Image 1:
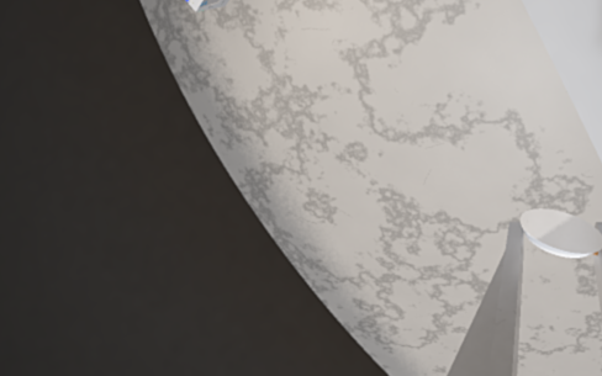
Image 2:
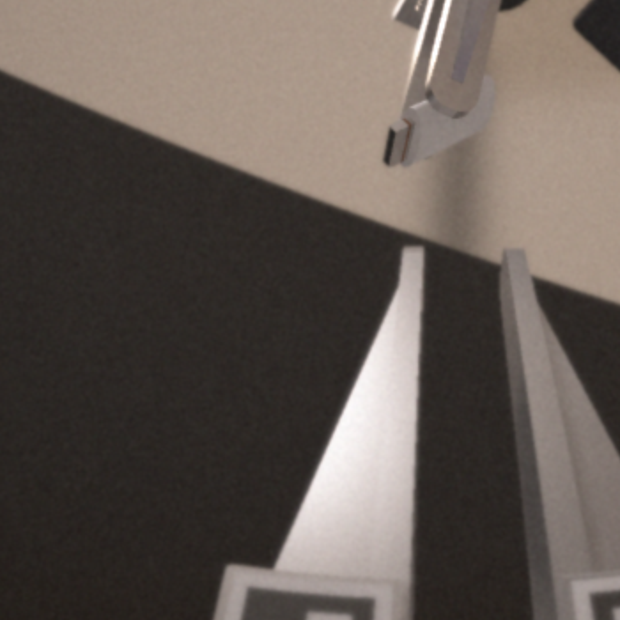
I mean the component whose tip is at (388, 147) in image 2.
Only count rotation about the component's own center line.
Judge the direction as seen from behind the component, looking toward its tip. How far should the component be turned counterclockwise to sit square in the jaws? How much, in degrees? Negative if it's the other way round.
18.7

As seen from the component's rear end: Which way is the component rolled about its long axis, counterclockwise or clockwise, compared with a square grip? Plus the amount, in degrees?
Clockwise, 18.7°

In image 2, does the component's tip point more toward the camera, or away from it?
Toward
